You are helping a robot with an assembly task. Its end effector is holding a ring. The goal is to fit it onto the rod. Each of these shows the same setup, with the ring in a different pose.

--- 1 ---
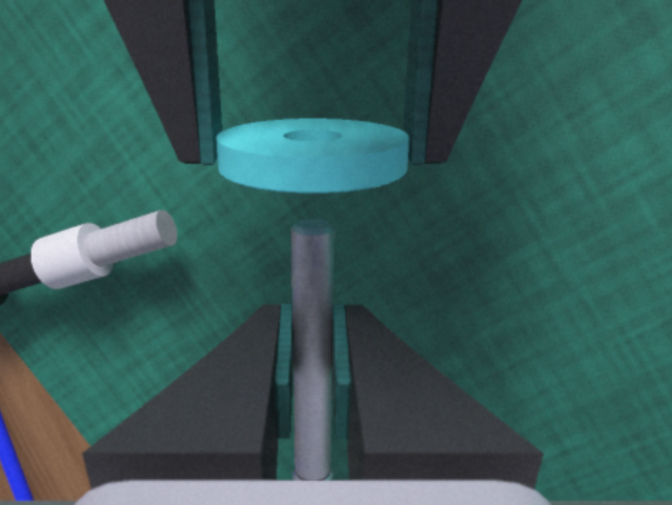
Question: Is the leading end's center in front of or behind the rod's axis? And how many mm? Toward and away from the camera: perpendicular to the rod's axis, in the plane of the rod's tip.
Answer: 0 mm
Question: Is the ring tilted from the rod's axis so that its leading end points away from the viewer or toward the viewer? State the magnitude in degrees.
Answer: 0°
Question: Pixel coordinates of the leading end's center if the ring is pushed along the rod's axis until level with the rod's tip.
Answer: (312, 223)
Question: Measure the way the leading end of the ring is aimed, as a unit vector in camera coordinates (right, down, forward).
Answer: [0.00, 0.88, 0.47]

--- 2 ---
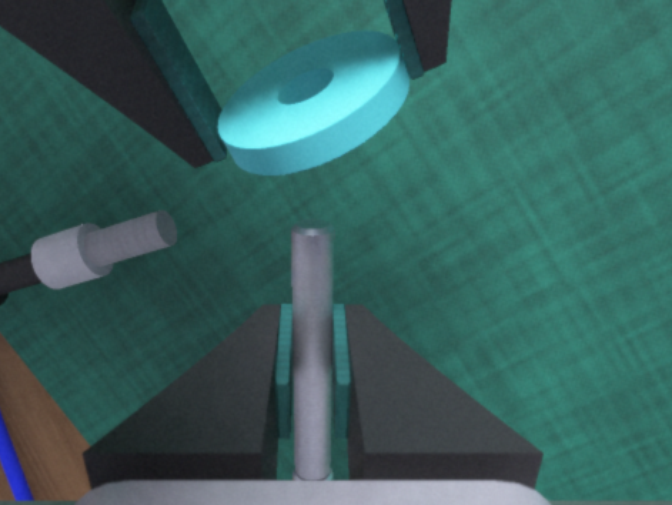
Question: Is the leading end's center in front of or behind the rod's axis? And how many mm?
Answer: Behind, 2 mm
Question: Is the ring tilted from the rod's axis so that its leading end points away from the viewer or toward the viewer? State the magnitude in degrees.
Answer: Away, 19°
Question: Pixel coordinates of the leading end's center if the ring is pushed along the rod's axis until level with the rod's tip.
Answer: (317, 220)
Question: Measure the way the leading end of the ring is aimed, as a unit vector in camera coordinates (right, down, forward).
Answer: [0.38, 0.64, 0.67]

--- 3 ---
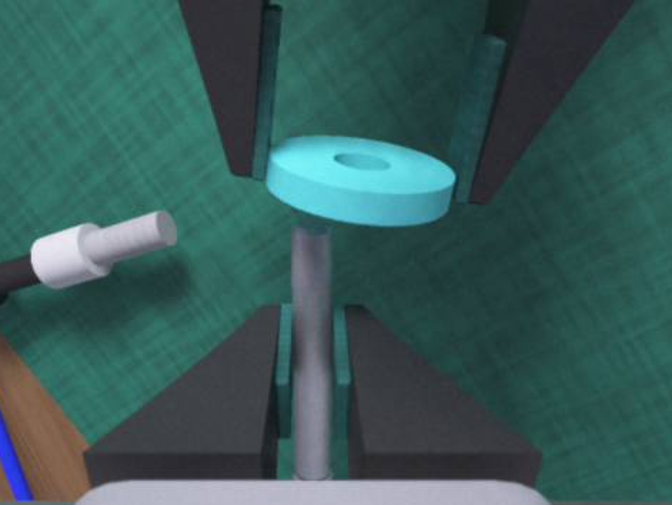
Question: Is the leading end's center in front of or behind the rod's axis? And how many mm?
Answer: Behind, 1 mm
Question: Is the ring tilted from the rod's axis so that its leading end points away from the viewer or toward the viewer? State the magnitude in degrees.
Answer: Away, 3°
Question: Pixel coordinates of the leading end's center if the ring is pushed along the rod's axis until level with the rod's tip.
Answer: (356, 222)
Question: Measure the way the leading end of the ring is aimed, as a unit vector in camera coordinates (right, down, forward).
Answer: [-0.12, 0.85, 0.51]

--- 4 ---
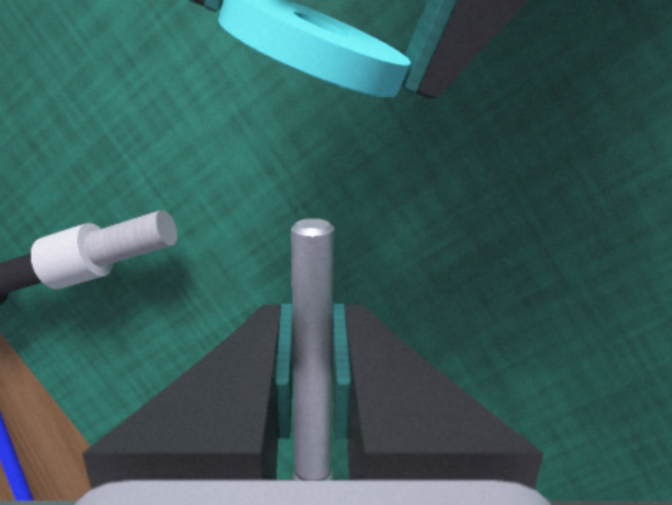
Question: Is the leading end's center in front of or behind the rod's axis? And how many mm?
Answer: Behind, 7 mm
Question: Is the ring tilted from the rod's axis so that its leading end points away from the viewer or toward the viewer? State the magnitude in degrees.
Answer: Away, 4°
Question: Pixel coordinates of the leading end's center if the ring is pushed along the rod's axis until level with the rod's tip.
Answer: (310, 211)
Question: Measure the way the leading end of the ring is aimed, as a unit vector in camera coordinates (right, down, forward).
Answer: [-0.35, 0.79, 0.50]

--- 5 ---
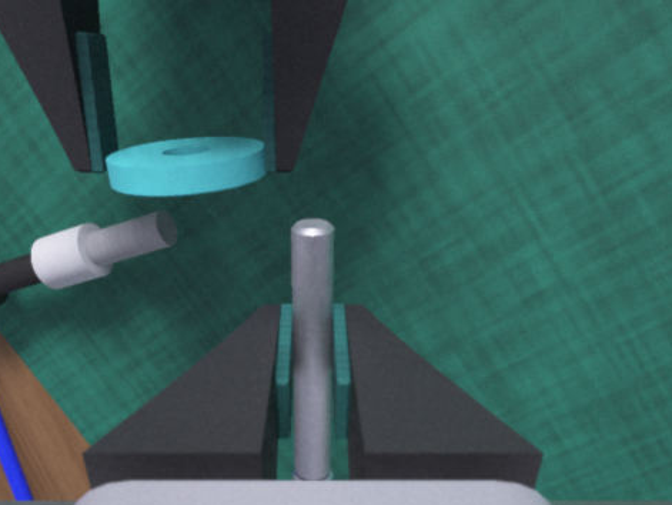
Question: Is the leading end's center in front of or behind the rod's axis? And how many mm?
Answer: Behind, 26 mm
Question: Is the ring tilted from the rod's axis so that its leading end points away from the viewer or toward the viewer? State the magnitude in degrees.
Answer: Toward, 2°
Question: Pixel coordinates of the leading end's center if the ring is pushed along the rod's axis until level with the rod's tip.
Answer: (191, 189)
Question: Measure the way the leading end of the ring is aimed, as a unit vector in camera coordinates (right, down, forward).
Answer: [0.06, 0.90, 0.44]

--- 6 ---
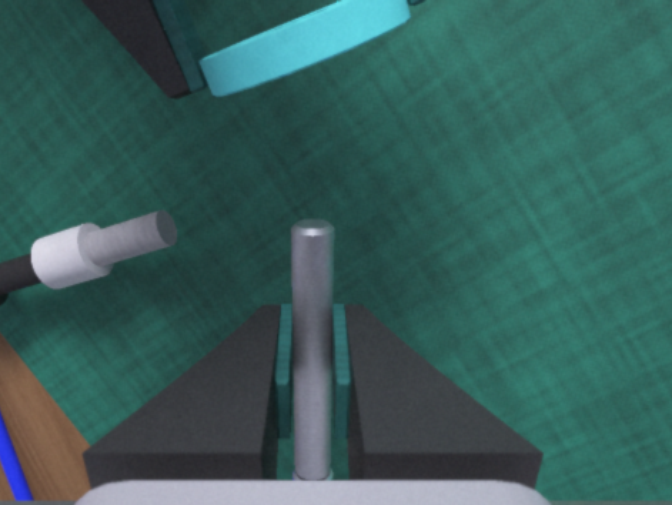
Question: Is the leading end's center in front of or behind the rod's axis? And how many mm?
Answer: In front, 4 mm
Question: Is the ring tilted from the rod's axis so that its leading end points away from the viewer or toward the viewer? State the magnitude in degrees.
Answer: Toward, 1°
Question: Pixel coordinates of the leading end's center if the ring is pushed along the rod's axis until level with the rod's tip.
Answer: (310, 230)
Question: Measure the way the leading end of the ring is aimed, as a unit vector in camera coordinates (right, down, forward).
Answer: [0.34, 0.84, 0.43]

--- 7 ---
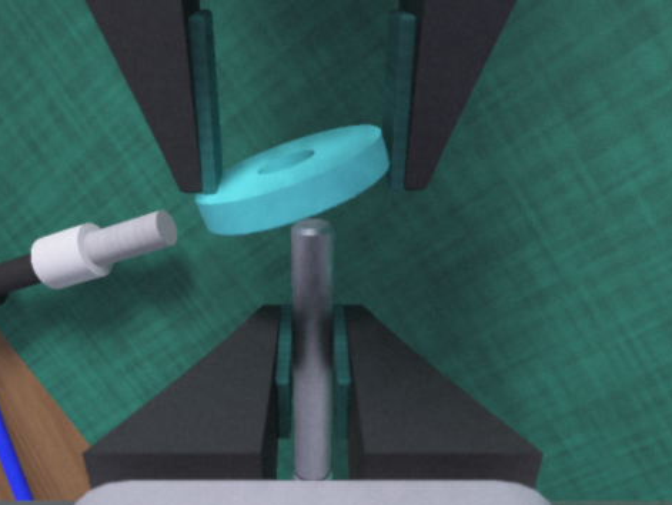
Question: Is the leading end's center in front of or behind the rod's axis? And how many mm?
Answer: In front, 5 mm
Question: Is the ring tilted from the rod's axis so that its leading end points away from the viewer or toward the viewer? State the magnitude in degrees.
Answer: 0°
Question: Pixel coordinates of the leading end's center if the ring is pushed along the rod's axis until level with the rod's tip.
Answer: (297, 233)
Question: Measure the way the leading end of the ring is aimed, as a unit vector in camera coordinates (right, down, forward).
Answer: [0.32, 0.84, 0.44]

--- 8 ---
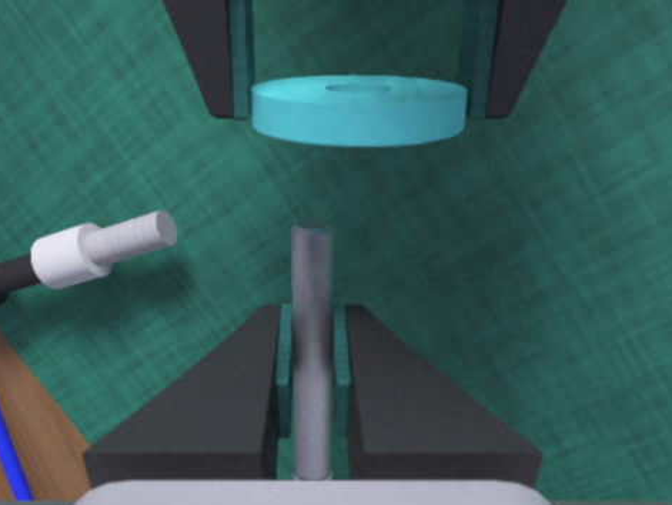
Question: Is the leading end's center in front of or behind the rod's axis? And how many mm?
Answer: In front, 8 mm
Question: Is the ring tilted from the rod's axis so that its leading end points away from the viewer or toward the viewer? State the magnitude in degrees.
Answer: 0°
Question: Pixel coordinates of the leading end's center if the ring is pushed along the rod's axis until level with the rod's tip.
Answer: (353, 240)
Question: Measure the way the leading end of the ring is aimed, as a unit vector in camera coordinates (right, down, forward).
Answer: [0.00, 0.88, 0.47]
